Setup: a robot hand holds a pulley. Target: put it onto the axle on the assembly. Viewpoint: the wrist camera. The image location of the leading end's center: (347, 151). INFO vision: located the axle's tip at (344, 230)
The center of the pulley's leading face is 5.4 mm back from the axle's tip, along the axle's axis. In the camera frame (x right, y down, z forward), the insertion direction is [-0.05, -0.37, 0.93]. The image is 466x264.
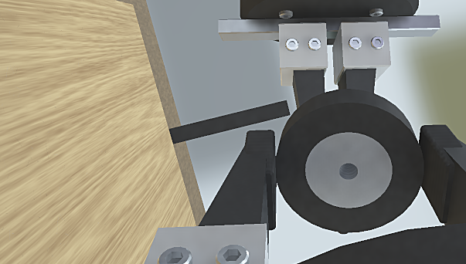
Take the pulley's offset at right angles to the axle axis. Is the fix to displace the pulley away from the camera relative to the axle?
Yes
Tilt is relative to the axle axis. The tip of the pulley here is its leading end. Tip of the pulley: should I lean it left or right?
Left.
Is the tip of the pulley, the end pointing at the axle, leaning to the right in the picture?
Yes
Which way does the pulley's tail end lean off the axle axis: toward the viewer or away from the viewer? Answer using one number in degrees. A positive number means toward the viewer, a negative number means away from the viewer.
4
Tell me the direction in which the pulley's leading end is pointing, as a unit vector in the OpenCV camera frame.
[0.07, -0.34, 0.94]
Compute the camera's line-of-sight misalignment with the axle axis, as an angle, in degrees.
41 deg
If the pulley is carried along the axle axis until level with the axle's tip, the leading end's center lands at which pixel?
(344, 142)
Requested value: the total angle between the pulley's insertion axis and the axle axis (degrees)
7 deg
